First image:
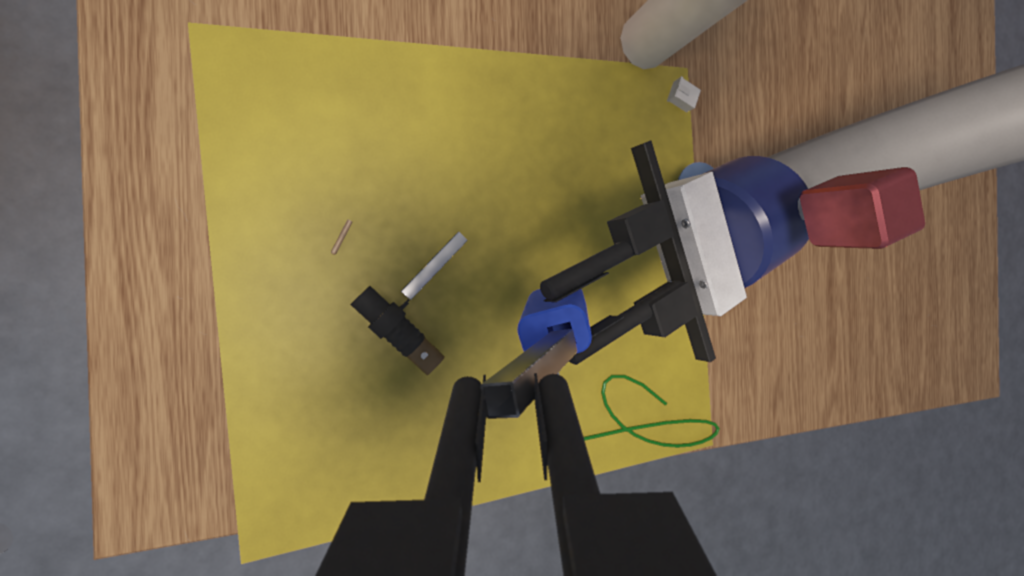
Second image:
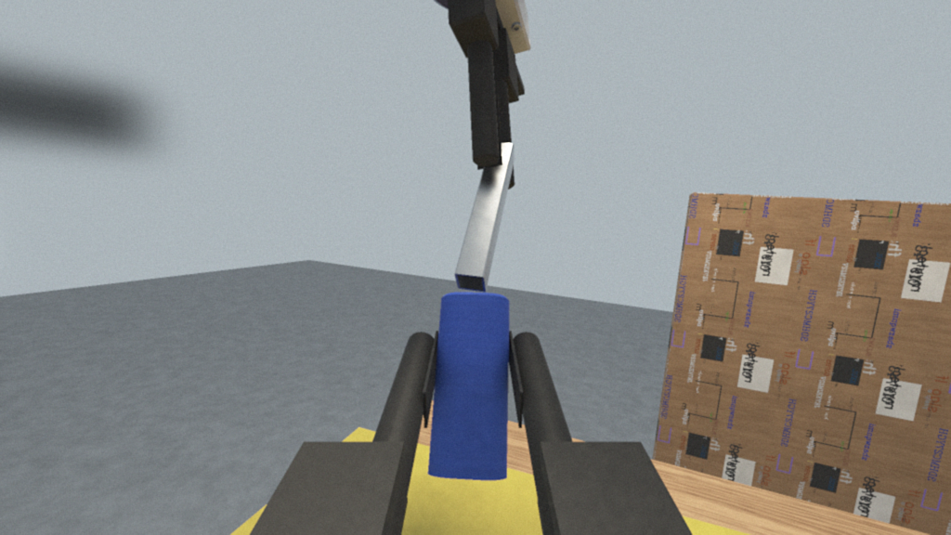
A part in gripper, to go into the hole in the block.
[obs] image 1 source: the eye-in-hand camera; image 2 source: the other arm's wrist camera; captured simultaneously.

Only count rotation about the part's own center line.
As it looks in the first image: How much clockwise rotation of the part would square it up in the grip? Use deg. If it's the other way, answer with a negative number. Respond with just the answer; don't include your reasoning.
+11

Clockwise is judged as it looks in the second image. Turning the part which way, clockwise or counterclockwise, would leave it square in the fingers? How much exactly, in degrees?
counterclockwise, 11 degrees
